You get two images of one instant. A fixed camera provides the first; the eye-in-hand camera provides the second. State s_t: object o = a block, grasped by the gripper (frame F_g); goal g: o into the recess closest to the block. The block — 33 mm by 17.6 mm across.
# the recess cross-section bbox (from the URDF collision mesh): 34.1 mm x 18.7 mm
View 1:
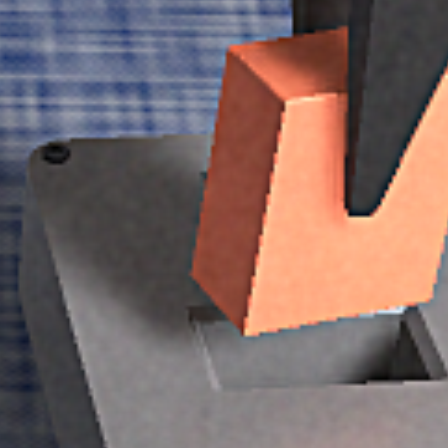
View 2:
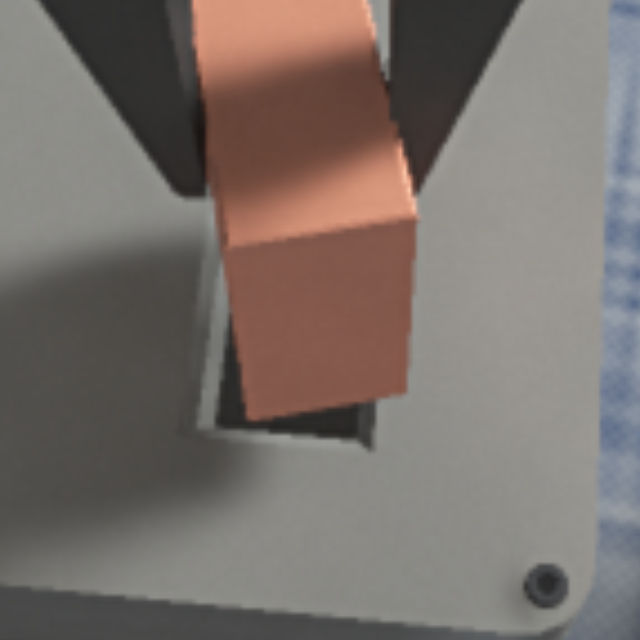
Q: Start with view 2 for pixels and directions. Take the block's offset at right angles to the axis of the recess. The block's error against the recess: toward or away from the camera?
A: Toward
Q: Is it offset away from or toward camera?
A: Toward
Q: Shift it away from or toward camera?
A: Away
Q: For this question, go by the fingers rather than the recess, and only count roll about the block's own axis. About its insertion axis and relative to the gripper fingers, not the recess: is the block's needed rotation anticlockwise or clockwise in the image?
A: clockwise
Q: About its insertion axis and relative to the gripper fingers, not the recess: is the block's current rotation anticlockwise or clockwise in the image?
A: anticlockwise
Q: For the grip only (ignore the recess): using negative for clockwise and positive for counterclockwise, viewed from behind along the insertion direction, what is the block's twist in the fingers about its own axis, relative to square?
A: 10°
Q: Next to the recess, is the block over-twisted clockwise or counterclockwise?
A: counterclockwise
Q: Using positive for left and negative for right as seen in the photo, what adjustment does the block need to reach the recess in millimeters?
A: +1.3 mm
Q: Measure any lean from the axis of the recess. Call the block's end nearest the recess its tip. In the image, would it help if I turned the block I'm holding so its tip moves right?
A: No
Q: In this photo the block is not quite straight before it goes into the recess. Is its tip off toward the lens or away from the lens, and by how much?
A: Toward the lens, 2°
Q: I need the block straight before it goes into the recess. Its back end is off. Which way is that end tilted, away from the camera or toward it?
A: Away from the camera.
